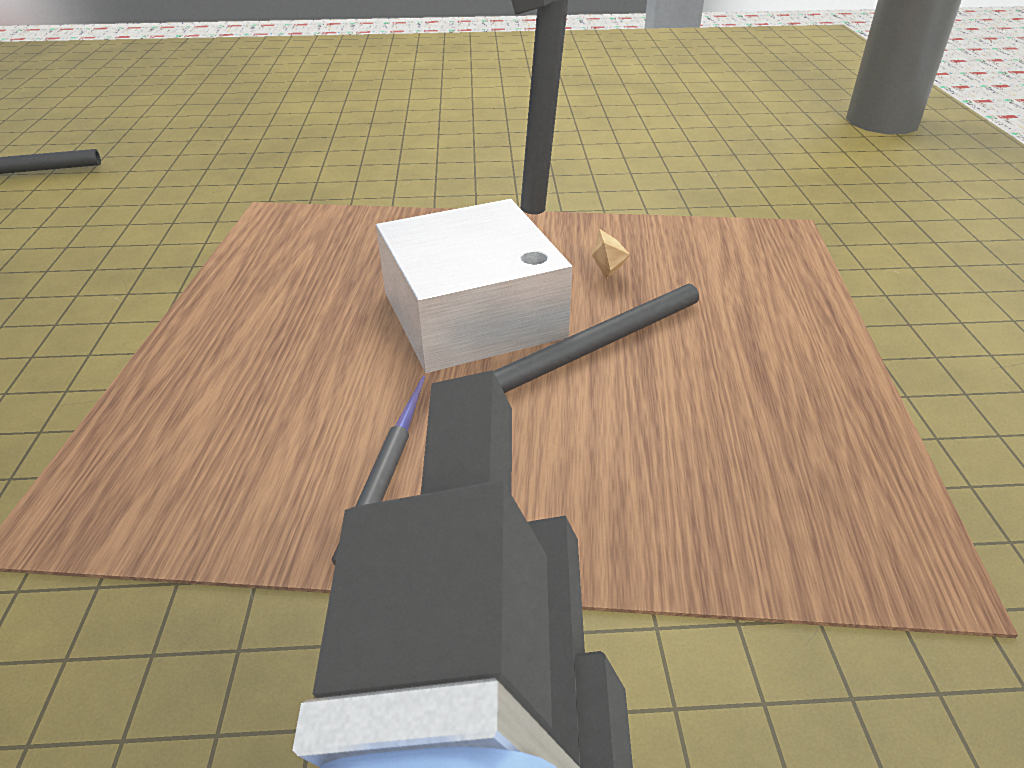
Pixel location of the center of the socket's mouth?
(533, 257)
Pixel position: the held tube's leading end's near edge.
(532, 214)
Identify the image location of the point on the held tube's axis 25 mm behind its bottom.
(538, 149)
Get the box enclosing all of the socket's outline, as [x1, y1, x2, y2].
[520, 250, 547, 264]
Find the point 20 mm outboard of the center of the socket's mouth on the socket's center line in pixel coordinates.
(534, 214)
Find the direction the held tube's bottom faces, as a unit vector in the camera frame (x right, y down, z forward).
[-0.07, 0.73, 0.68]
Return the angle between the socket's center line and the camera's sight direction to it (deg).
60°
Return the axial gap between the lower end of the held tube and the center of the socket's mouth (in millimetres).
23.8 mm
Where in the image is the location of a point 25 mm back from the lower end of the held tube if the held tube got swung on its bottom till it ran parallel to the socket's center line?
(533, 147)
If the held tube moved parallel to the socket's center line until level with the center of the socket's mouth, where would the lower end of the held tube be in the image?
(532, 259)
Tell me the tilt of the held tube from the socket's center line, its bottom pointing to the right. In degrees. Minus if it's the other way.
-4
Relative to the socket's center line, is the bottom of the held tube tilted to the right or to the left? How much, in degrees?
left, 4°
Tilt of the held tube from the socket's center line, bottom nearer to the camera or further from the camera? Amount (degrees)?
further, 2°
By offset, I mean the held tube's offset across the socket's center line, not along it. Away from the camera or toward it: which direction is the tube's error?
Toward the camera.
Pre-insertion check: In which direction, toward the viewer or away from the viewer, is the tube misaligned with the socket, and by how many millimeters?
Toward the viewer, 1.8 mm
